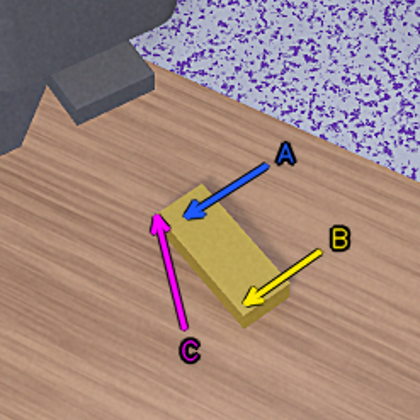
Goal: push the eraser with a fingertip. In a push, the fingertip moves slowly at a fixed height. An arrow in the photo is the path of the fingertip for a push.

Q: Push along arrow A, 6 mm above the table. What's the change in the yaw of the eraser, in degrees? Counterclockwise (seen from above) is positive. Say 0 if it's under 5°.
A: 28
